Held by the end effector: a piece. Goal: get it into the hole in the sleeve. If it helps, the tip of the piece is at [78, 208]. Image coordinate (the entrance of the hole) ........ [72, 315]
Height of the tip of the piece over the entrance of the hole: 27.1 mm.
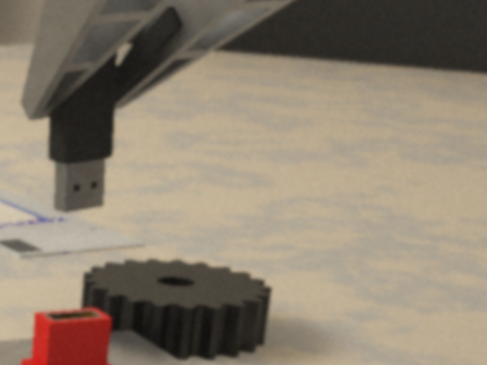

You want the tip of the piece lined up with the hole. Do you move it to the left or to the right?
Right
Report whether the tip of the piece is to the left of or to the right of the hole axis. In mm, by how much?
0.6 mm left
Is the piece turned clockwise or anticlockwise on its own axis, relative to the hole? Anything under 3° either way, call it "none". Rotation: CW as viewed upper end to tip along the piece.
Anticlockwise
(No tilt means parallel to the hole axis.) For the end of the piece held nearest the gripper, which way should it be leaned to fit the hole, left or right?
right
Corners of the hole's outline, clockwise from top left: [45, 314], [91, 310], [100, 316], [54, 320]
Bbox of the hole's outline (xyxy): [45, 310, 100, 320]
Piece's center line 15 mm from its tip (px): [80, 146]
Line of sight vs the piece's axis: 77°
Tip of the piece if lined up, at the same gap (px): [81, 208]
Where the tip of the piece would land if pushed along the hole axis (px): [70, 314]
